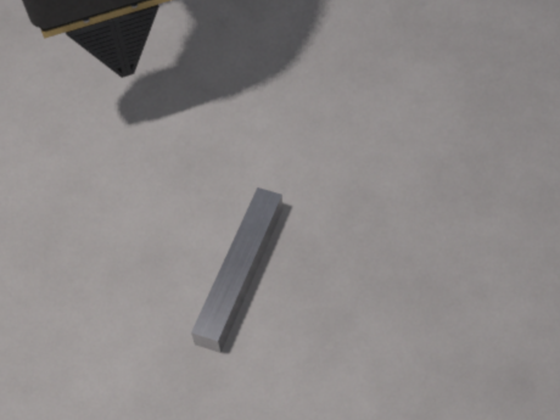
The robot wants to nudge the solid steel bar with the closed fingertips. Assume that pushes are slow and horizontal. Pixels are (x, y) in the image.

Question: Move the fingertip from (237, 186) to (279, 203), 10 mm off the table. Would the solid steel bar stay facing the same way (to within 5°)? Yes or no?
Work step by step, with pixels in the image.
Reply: In the image, it goes mostly right.
The center of mass is at (239, 267).
The push's line passes above the center of mass.
Pushing right, above the center of mass, turns it clockwise.
Answer: No
